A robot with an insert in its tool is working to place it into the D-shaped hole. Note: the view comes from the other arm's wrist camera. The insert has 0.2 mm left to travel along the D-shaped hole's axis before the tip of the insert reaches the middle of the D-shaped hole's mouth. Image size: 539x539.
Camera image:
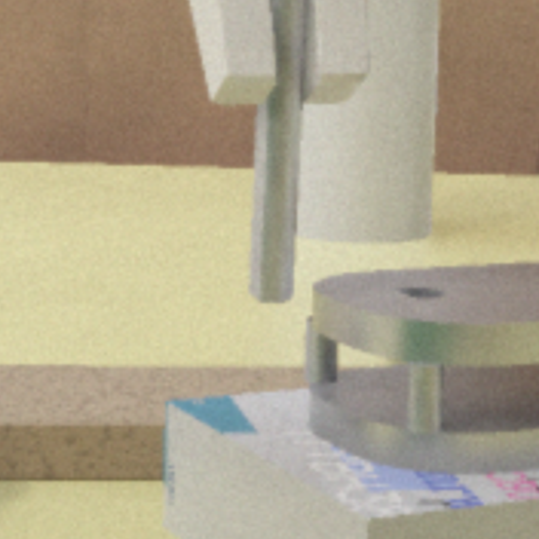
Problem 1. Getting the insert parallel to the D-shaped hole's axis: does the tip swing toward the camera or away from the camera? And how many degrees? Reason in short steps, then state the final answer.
If it were straight, the insert would be seen about 79° from end-on
It's seen about 79° from end-on
Its back end leans 79 - 79 = 0°
=> 0°
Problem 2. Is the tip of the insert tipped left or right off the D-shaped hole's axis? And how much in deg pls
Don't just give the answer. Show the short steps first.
Tip at [267, 299]
30 mm back along its center line: [277, 83]
If it were straight, that would be at [273, 83]
The difference has a component of 4.4 px right
At about 7.31 px/mm, that's 4.4 / 7.31 = 0.6 mm
Its back end leans asin(0.6 / 30) = 1° that way, so its tip points left
=> Left, 1°
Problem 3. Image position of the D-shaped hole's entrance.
[419, 292]
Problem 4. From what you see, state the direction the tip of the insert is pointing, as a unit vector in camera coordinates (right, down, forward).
[-0.06, 0.98, 0.20]
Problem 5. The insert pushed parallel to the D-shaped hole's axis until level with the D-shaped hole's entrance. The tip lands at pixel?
[267, 300]
